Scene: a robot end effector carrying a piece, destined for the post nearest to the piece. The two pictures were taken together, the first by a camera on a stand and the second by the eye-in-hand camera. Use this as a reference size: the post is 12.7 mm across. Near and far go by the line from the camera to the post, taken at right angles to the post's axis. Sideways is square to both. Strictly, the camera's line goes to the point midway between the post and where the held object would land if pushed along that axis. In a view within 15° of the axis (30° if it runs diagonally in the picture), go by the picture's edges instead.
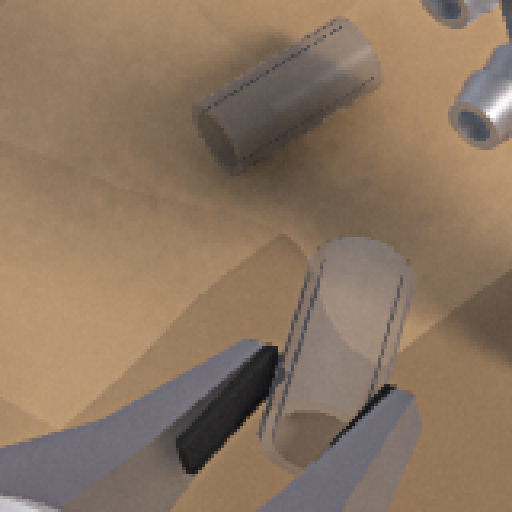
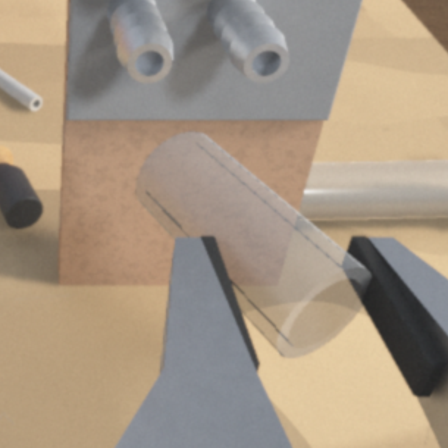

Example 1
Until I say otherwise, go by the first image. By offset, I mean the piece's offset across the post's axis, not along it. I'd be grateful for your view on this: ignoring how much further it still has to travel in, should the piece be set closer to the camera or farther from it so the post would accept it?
closer

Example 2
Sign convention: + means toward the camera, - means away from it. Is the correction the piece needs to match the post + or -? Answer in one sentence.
The correction is +.

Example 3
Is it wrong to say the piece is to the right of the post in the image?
No

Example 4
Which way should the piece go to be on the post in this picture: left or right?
left

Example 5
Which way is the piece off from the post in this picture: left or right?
right

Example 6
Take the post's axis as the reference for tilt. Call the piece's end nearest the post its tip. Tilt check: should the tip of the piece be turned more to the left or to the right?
right

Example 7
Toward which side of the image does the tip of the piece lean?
Left

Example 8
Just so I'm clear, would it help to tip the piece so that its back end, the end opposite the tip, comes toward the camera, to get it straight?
No

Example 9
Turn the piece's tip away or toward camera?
toward

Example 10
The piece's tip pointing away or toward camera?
away
